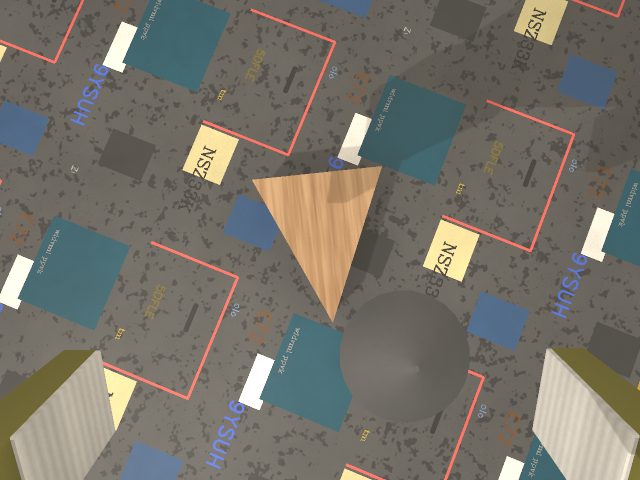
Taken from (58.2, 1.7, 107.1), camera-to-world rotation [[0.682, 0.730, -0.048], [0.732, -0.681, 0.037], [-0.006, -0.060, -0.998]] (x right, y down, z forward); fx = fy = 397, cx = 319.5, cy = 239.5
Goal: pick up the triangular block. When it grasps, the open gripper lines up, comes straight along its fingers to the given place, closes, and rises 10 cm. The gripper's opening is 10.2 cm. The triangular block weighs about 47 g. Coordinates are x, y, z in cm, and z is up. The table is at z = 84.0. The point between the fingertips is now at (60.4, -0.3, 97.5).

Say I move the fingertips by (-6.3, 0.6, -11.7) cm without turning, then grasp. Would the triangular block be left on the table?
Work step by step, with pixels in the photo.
Open fingertips: (157, 228) and (345, 227)
Their height above the table: 1.8 cm
Way in: a finger hits the triangular block at (350, 257).
Answer: Yes.

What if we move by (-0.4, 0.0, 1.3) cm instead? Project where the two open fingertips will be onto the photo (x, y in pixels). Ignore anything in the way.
(61, 398) and (560, 396)

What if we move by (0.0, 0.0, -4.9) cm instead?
(181, 348) and (464, 346)

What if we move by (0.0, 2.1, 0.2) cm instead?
(171, 332) and (609, 330)

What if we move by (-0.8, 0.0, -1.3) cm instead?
(116, 354) and (491, 352)
